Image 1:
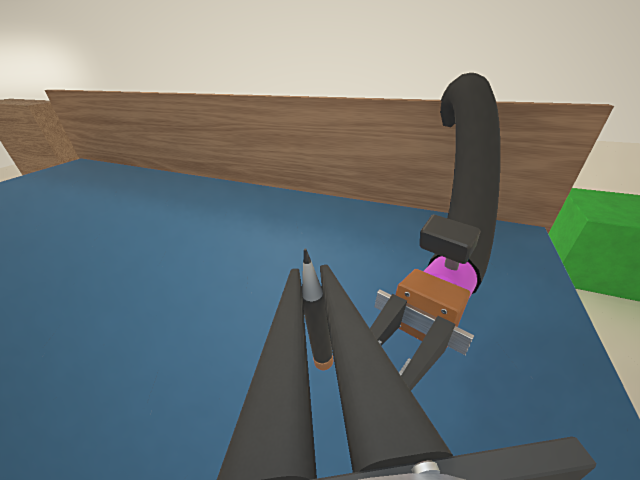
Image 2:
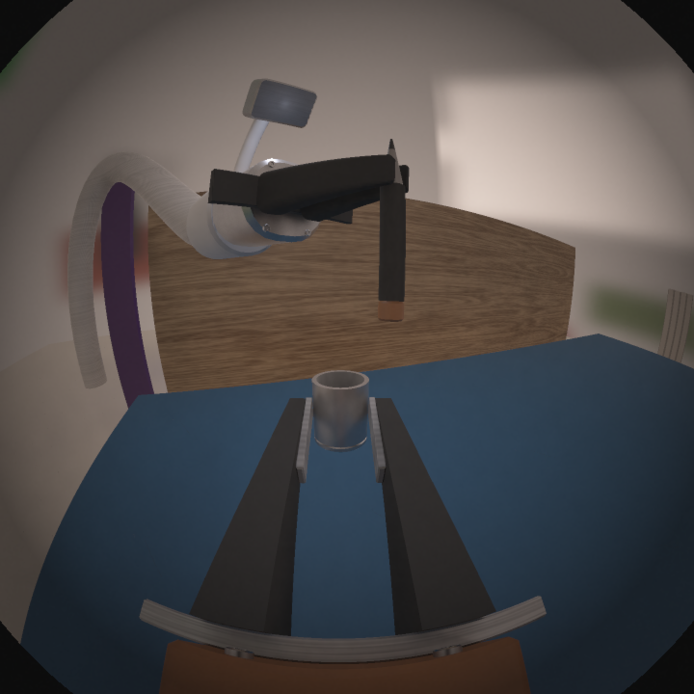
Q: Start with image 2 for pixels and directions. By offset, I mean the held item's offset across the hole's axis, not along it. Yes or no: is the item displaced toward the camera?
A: No
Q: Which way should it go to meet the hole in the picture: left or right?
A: Left
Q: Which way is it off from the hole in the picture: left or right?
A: Right
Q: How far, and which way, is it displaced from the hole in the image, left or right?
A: 21 mm right
